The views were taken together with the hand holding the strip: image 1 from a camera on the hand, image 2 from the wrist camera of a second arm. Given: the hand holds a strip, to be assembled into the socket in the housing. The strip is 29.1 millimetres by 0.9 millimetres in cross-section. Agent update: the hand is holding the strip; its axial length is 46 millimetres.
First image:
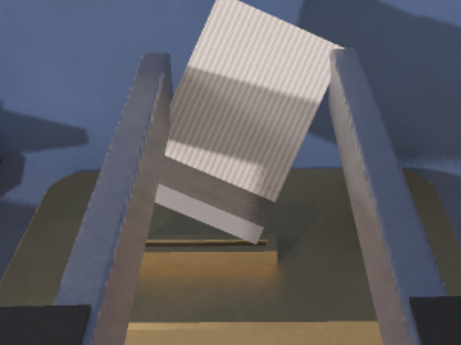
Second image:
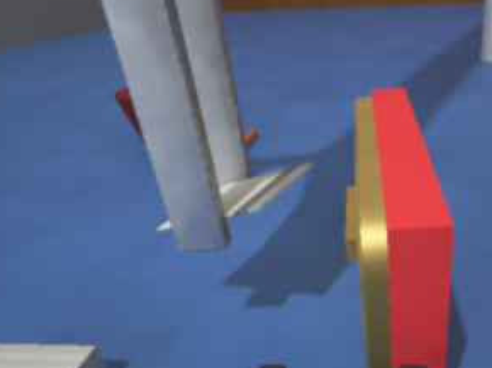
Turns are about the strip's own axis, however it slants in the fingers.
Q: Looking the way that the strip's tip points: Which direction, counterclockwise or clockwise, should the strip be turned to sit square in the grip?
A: Clockwise
